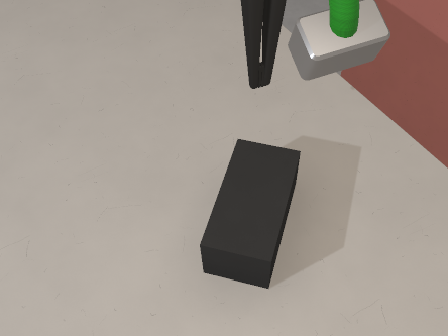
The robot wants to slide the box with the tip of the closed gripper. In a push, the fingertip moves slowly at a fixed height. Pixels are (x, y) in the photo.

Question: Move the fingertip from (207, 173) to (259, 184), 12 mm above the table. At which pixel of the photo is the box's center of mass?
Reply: (252, 211)

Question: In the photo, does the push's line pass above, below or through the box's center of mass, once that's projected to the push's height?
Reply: Above it

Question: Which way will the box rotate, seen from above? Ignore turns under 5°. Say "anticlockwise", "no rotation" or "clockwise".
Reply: clockwise
